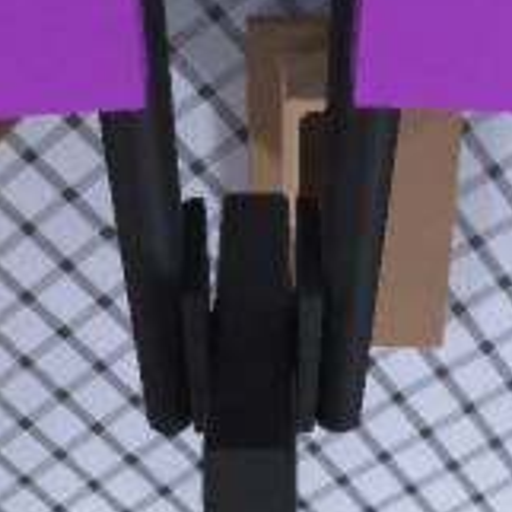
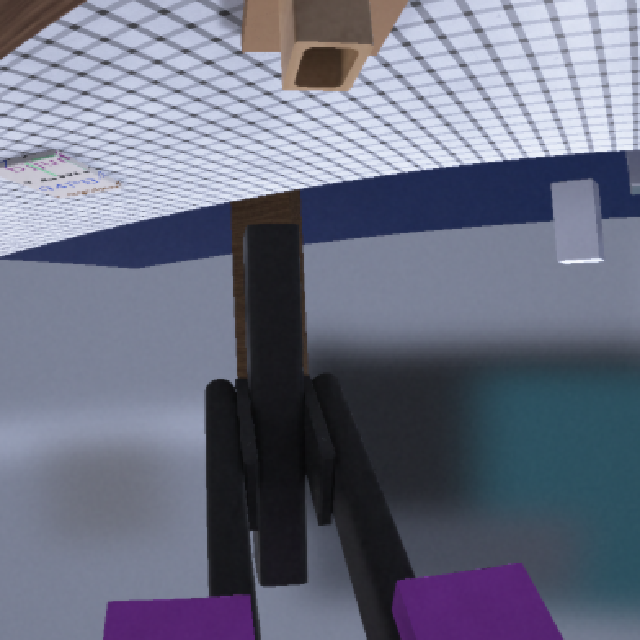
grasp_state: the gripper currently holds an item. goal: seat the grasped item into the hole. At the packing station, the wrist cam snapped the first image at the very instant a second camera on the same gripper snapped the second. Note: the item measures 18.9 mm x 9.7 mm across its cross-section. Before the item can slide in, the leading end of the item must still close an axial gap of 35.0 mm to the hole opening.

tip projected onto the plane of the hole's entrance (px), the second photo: [263, 69]
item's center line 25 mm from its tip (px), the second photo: [273, 360]
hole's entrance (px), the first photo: [330, 164]
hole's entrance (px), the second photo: [324, 68]
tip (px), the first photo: [256, 249]

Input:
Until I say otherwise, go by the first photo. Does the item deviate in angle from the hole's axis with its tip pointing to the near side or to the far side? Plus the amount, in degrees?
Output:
0°
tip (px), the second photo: [269, 232]

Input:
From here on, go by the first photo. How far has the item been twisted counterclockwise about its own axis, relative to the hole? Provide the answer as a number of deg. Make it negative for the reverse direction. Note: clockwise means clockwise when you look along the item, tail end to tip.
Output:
0

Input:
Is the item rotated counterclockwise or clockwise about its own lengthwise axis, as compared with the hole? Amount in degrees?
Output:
0°

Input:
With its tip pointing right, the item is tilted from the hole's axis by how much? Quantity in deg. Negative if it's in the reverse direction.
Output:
+1
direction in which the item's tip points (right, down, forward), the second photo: [-0.03, -1.00, -0.08]
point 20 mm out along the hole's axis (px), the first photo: [337, 208]

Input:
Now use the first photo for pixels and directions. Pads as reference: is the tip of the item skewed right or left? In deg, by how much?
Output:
1° right
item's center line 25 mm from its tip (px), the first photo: [254, 328]
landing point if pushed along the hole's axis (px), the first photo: [255, 167]
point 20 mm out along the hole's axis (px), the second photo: [330, 158]

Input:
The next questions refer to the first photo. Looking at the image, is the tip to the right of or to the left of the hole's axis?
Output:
left

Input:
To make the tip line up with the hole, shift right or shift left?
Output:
right
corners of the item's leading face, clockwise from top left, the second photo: [246, 224], [300, 223], [288, 239], [242, 240]
